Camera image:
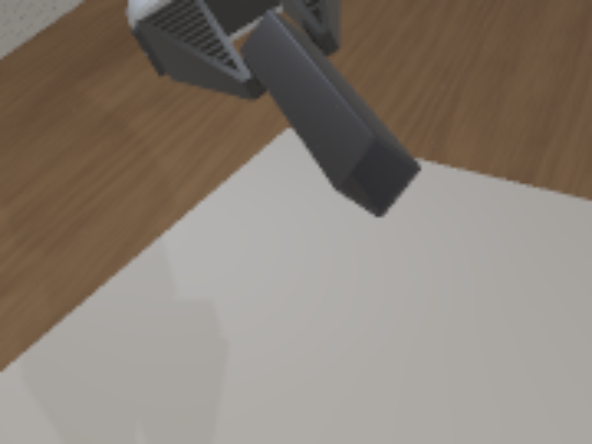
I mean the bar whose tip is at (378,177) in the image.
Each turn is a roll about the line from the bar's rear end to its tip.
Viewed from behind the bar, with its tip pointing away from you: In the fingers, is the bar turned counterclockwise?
No
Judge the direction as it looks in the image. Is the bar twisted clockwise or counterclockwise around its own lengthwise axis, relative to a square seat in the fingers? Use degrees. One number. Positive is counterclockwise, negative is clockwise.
25
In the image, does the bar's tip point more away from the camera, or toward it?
Toward
